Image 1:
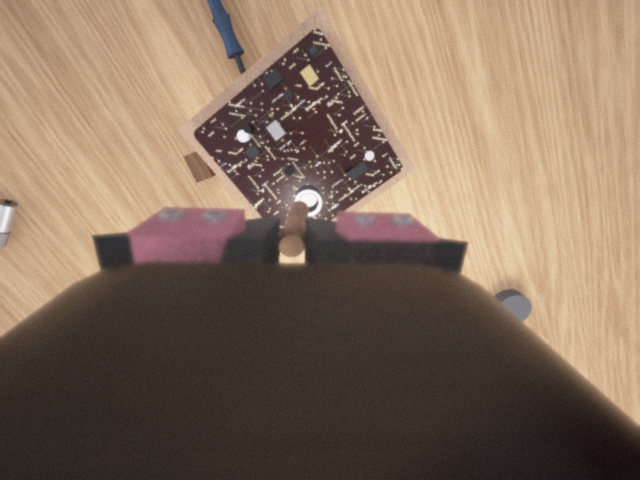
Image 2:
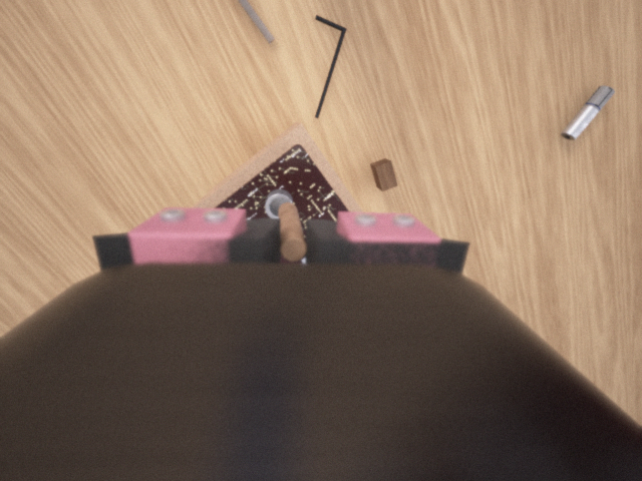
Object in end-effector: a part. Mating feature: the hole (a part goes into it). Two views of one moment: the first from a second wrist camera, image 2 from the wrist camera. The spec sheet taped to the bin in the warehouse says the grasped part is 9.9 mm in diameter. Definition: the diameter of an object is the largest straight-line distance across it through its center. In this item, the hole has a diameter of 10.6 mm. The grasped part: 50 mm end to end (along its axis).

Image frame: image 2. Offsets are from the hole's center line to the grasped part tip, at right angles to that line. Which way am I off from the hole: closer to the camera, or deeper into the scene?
Closer to the camera.
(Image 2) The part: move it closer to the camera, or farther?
Farther
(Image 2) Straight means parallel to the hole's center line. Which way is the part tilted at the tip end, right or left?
Left
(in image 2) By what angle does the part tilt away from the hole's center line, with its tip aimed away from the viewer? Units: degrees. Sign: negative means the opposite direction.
0
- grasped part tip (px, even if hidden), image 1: [299, 209]
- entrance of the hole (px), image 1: [308, 203]
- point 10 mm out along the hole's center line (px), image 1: [308, 208]
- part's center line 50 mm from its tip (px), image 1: [291, 245]
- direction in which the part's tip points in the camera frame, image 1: [0.00, -0.36, 0.93]
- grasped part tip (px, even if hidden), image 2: [287, 211]
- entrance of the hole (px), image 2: [279, 207]
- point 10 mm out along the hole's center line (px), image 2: [278, 213]
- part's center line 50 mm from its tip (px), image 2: [293, 249]
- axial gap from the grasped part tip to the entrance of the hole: 10 mm
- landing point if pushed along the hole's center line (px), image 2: [287, 206]
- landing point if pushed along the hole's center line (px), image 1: [299, 204]
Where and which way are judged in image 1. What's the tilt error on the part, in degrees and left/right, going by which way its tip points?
3° right
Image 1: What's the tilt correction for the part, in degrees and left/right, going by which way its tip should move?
3° left
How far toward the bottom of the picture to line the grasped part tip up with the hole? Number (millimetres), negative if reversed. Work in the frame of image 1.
-1
